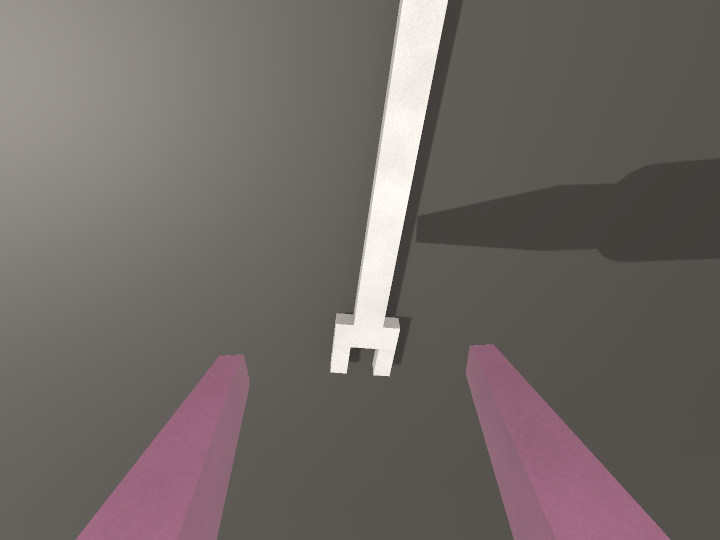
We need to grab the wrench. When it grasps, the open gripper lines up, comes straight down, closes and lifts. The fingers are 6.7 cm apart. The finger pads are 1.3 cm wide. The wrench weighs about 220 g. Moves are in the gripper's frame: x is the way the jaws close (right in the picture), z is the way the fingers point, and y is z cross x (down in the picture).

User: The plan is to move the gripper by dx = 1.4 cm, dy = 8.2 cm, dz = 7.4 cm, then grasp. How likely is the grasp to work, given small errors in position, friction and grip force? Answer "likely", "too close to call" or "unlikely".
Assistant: too close to call

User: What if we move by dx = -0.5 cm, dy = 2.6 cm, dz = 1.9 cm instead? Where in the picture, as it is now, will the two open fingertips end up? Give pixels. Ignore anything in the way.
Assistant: (255, 379) and (433, 371)

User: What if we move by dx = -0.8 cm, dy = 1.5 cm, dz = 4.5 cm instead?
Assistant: (254, 314) and (417, 308)

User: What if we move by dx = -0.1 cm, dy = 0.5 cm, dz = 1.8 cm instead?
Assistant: (255, 339) and (450, 331)

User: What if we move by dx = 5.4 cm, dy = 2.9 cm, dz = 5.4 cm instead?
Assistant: (402, 321) and (550, 315)

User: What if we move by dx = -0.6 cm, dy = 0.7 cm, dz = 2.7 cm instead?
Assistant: (247, 327) and (430, 319)

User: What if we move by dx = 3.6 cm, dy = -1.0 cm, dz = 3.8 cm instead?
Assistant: (362, 268) and (544, 261)

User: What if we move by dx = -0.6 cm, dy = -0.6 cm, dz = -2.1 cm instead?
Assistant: (201, 413) and (467, 402)
